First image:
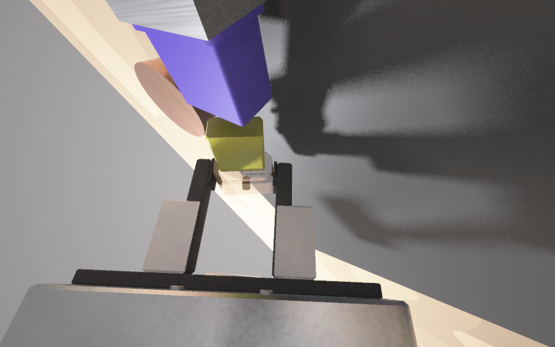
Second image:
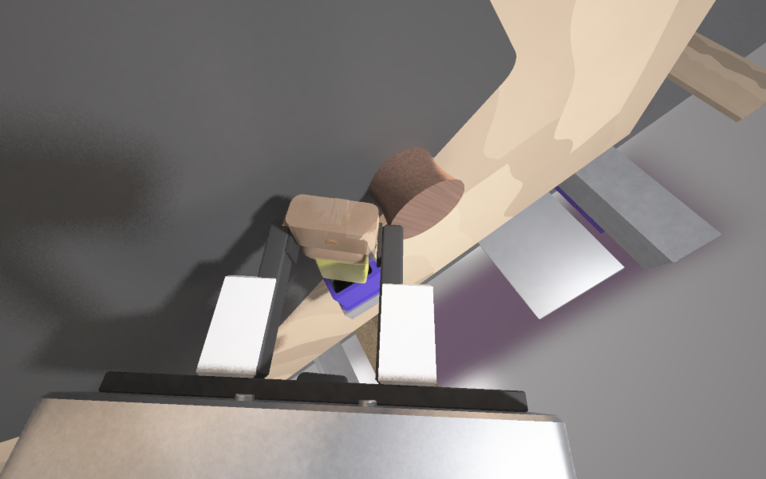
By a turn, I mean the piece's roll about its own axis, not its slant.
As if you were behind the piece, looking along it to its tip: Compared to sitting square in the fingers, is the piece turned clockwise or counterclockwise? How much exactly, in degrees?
Clockwise, 6 deg
